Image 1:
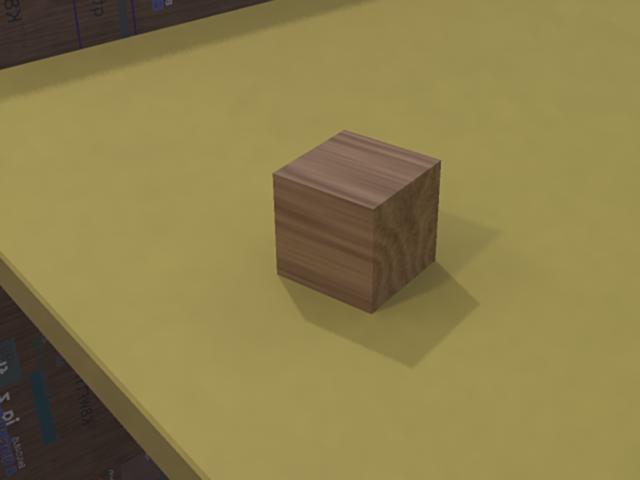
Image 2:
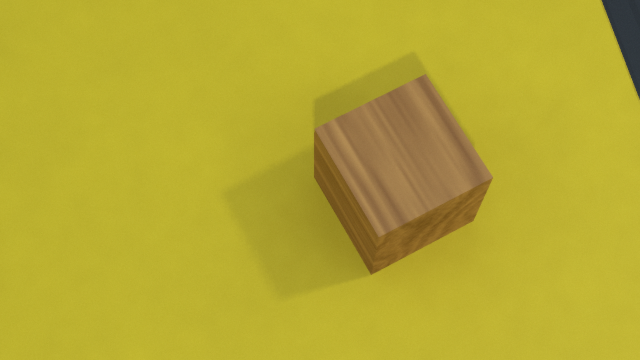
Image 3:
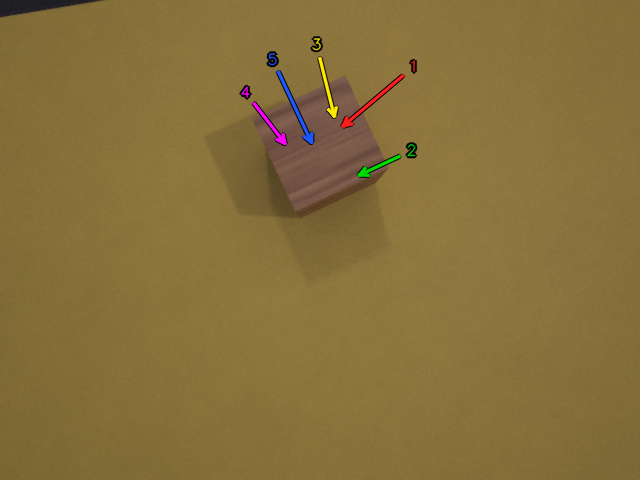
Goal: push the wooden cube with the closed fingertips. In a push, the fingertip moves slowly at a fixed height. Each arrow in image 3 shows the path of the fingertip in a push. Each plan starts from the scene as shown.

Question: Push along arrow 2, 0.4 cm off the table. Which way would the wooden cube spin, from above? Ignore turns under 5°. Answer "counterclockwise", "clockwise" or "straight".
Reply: clockwise

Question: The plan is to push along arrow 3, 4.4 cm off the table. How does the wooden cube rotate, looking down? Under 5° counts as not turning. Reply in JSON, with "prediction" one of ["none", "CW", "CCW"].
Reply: {"prediction": "CW"}
